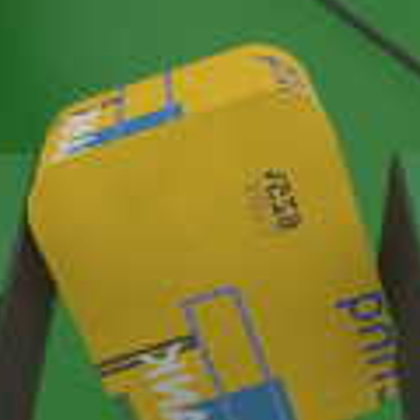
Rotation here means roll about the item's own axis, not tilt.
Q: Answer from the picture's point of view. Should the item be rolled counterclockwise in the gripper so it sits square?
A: no
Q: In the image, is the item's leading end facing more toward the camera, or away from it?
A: away
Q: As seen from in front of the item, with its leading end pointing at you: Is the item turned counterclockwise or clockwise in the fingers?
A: clockwise
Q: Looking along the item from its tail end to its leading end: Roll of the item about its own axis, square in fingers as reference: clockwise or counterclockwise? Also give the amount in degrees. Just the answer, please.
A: counterclockwise, 18°
